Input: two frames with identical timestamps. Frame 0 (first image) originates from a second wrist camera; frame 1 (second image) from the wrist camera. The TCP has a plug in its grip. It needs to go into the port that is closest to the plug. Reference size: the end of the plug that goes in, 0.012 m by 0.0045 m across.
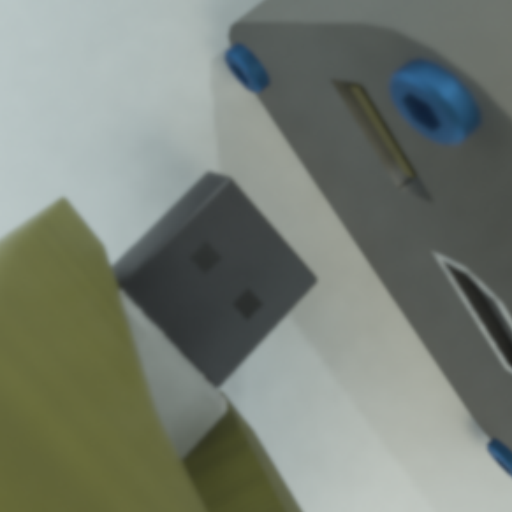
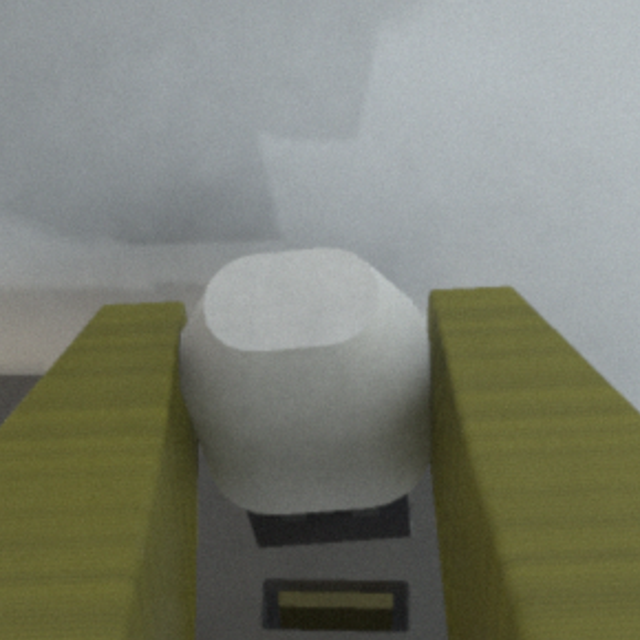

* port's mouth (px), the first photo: (381, 140)
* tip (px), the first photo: (263, 223)
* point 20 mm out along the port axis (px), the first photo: (190, 297)
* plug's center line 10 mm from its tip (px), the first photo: (178, 312)
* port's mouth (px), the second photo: (335, 605)
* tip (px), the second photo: (334, 517)
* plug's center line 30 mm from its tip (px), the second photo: (292, 310)
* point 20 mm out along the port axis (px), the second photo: (332, 479)
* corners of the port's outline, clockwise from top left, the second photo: (263, 578), (409, 580), (409, 632), (260, 629)
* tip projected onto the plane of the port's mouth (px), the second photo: (335, 586)
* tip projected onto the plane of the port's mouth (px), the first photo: (369, 137)
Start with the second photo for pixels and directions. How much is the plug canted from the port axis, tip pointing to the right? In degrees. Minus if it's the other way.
4
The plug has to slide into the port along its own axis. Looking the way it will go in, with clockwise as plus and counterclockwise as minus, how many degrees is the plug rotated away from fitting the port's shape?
-4°
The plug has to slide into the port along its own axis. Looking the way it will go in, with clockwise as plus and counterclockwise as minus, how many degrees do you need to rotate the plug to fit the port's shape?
+4°
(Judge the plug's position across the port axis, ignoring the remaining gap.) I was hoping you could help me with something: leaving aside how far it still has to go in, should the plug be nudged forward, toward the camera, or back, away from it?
forward
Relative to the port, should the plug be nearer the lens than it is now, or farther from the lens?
Nearer
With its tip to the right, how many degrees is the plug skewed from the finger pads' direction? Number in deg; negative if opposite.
4
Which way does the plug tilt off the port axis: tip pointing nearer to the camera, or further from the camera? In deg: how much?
further, 6°
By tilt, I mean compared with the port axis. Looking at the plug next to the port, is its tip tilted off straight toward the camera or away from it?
Its tip is tilted off away from the camera.
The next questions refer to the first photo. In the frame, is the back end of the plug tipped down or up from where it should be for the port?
down
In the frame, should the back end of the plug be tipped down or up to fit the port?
up
